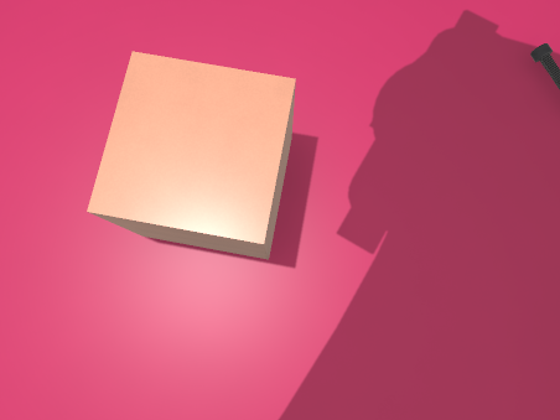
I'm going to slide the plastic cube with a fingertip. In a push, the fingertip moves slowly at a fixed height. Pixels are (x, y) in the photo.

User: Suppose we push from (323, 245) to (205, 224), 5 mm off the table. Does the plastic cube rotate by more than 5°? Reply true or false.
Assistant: true

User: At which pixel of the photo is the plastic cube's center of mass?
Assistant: (208, 168)

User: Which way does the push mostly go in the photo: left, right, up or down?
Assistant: left
